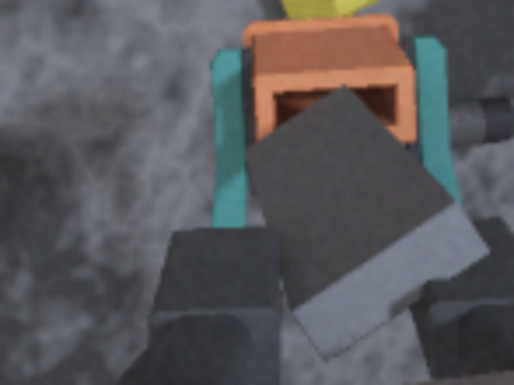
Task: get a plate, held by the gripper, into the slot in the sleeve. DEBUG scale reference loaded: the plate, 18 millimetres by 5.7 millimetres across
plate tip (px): [304, 132]
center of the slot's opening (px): [335, 109]
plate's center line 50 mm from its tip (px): [349, 209]
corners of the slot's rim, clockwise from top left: [273, 93], [396, 85], [398, 125], [275, 133]
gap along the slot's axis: 2.0 mm
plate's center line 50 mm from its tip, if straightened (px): [326, 253]
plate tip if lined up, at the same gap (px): [336, 112]
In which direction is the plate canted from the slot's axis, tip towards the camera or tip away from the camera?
away
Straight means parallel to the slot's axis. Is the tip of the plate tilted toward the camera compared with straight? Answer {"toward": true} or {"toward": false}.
{"toward": false}
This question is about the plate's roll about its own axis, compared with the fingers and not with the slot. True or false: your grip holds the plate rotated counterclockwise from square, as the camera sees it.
True
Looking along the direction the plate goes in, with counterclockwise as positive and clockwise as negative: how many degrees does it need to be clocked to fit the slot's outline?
-30°
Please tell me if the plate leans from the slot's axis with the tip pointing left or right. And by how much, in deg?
left, 4°
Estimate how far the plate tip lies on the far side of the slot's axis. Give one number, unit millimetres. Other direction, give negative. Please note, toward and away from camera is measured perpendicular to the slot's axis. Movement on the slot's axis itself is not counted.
1.8
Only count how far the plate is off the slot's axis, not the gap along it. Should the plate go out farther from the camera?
No
